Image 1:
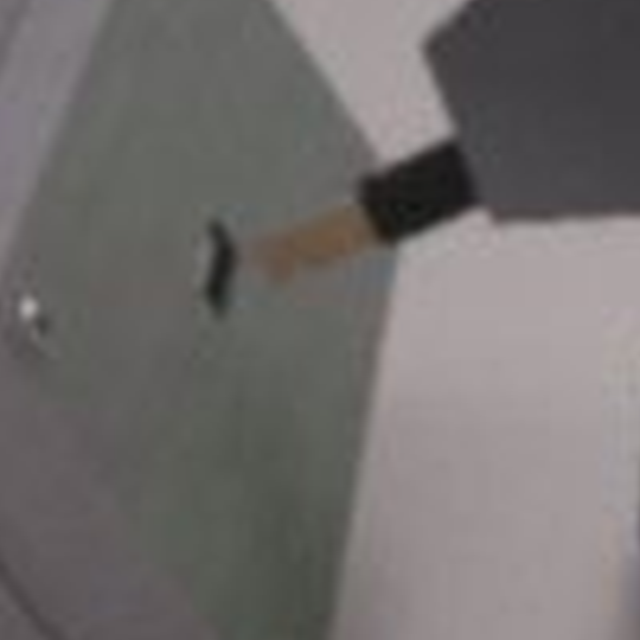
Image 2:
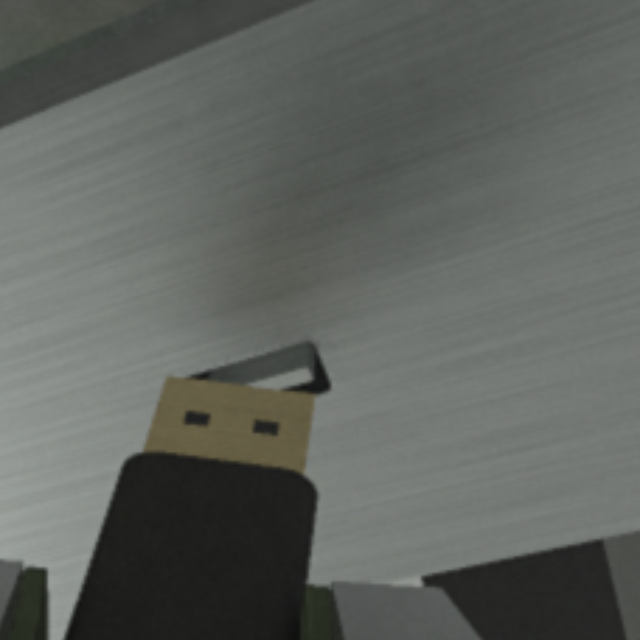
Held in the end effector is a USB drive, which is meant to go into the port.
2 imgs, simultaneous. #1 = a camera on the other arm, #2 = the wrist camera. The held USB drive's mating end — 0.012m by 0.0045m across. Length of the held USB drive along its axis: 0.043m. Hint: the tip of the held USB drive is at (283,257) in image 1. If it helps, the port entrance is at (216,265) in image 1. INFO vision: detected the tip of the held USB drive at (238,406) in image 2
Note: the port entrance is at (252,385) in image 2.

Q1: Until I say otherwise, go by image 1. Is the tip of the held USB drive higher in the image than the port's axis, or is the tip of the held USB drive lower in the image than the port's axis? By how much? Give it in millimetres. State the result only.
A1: lower, 2 mm
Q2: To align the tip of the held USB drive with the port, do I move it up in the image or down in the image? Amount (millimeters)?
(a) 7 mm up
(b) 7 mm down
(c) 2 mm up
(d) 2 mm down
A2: c
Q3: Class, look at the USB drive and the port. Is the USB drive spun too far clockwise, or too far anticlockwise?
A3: clockwise
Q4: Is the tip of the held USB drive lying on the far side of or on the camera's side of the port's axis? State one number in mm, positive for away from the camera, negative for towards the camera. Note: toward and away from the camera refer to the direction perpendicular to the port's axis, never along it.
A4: 0
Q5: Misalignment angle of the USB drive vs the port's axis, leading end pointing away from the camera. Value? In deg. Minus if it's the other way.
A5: 0
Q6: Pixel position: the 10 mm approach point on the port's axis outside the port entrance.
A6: (300,224)
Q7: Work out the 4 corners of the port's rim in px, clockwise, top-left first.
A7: (211,213), (239,253), (221,319), (192,278)
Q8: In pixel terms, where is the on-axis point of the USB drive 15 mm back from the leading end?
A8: (413,196)
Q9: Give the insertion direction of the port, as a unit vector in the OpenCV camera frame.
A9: [-0.85, 0.43, 0.32]
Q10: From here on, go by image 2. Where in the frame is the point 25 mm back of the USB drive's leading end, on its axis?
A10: (190,615)
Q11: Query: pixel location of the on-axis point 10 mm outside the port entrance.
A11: (238,453)
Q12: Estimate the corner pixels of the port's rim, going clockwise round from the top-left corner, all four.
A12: (172,380), (313,338), (334,390), (196,428)
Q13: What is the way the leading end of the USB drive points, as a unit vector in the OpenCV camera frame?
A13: [0.18, -0.64, 0.74]
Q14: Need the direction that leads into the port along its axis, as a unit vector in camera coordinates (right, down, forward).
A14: [0.17, -0.65, 0.74]
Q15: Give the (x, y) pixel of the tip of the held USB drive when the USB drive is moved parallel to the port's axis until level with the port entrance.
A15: (247,362)
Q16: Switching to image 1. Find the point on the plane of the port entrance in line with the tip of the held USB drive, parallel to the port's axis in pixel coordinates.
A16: (227,284)
